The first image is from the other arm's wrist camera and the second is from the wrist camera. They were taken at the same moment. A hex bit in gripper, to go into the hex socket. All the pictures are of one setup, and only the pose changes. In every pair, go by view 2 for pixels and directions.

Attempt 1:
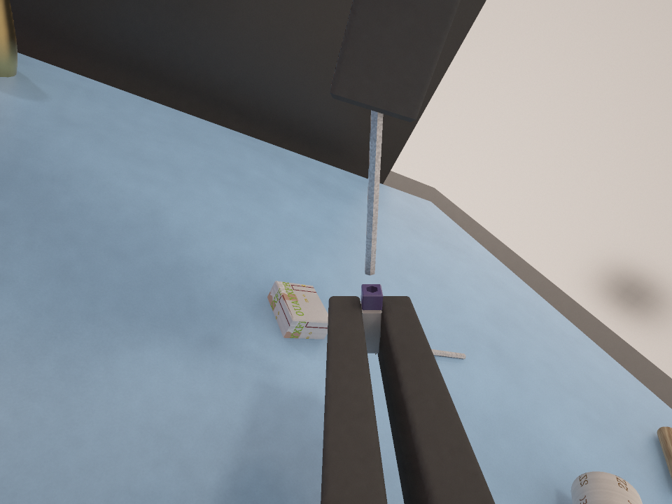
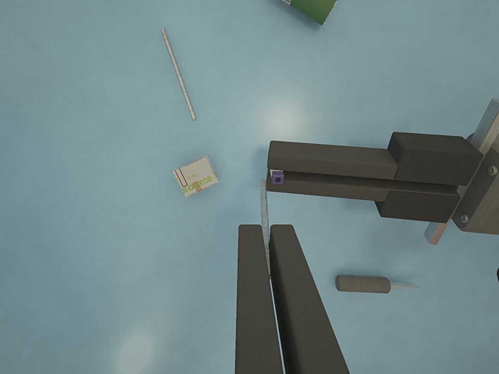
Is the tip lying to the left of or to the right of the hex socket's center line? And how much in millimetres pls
9.1 mm left

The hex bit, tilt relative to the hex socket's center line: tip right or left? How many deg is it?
2 deg right

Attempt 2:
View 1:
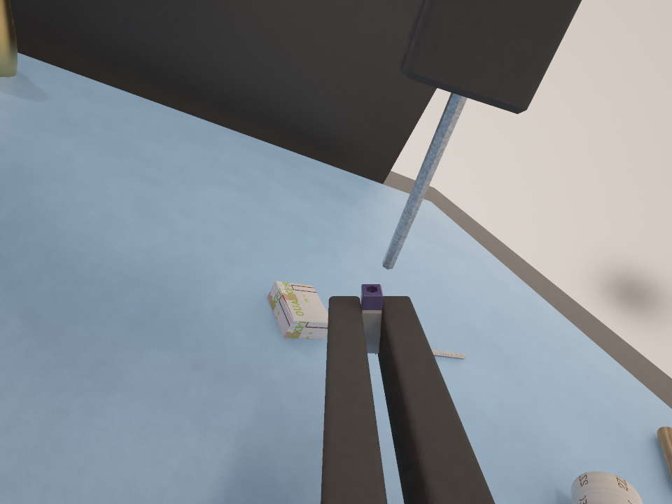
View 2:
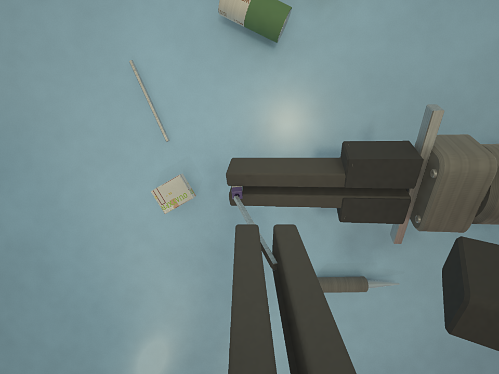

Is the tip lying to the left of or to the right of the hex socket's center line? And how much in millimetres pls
0.5 mm left

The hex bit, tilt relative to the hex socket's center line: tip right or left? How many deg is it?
13 deg left

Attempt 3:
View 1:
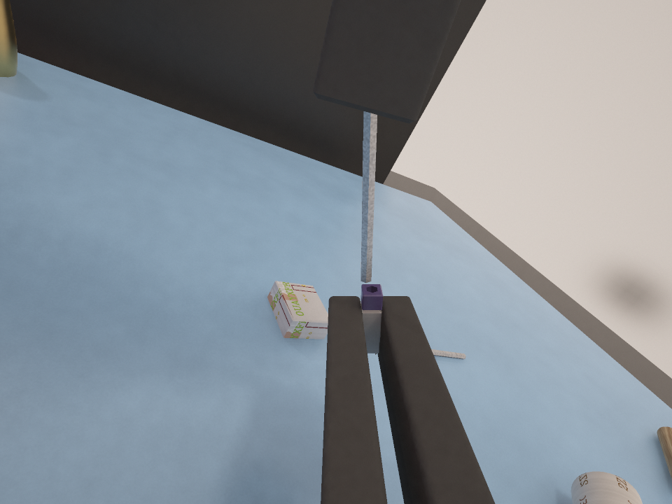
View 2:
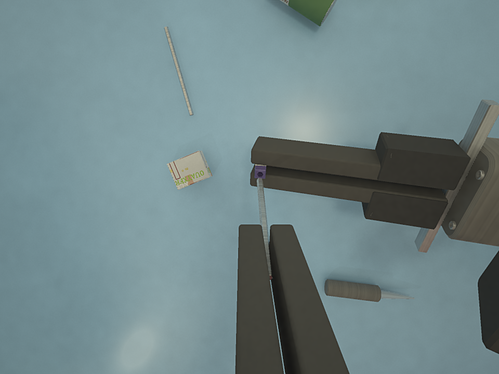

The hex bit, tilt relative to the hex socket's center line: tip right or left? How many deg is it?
5 deg left

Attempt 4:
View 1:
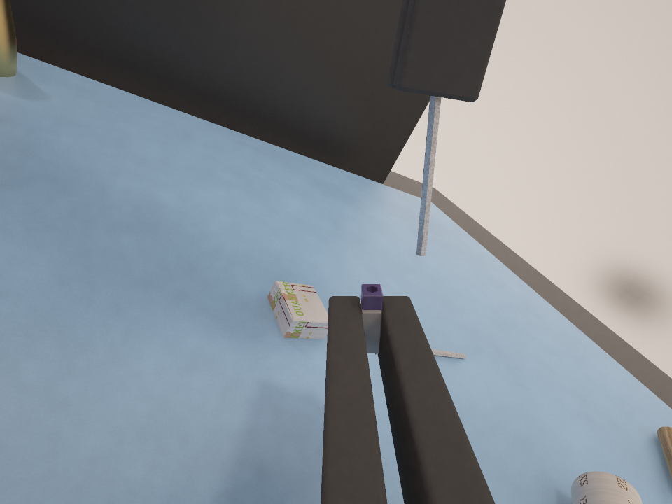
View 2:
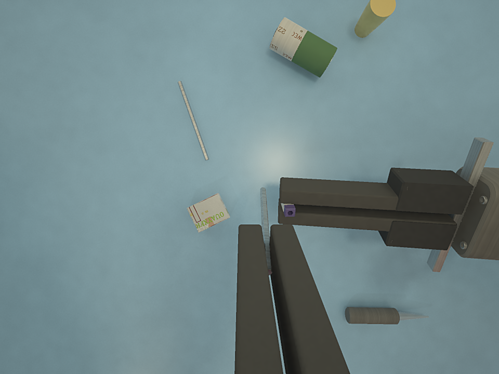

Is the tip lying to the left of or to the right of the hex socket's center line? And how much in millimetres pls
12.7 mm left

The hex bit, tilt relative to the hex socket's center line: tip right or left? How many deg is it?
4 deg right

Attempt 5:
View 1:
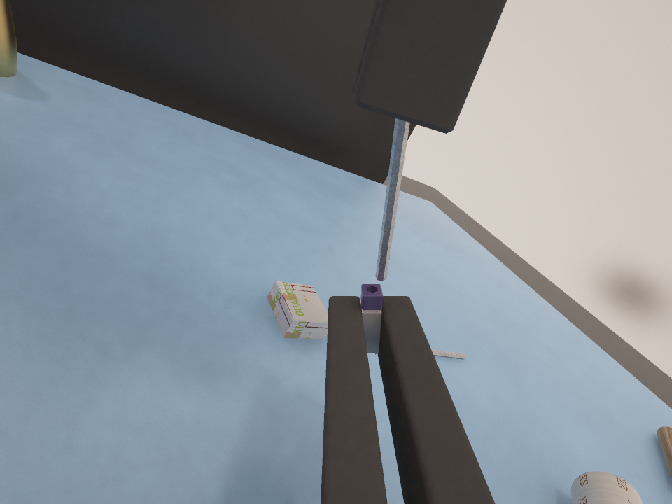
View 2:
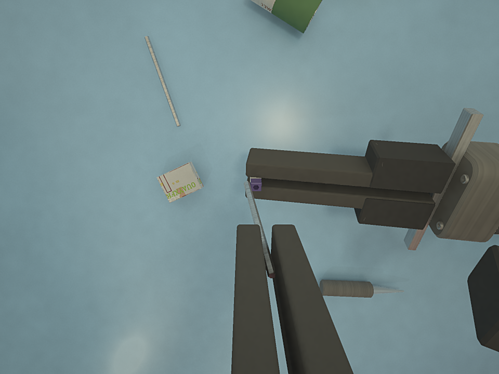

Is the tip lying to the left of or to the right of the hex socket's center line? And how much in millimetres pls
5.7 mm left

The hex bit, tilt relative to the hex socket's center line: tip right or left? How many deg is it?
8 deg left

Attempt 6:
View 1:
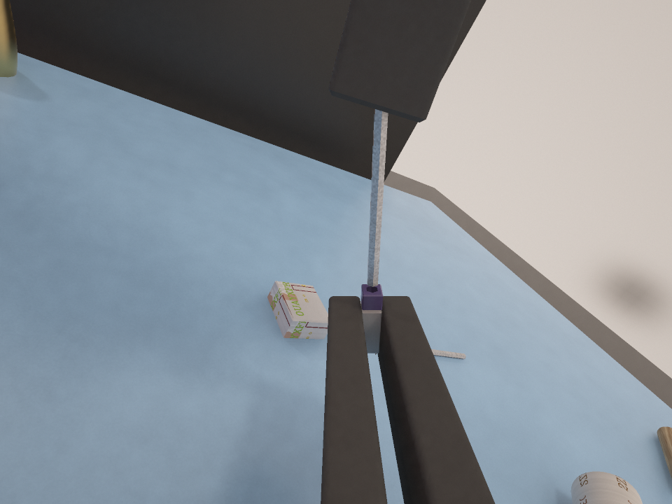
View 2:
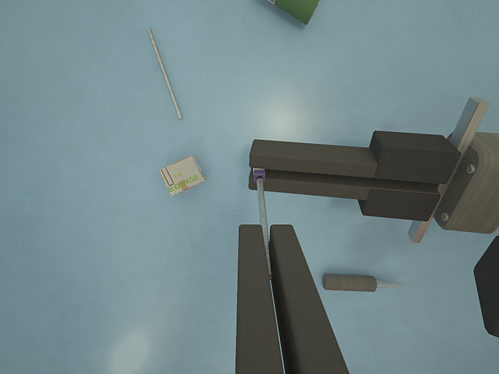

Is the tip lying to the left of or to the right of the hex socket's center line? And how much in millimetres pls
0.0 mm

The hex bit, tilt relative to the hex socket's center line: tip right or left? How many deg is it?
0 deg
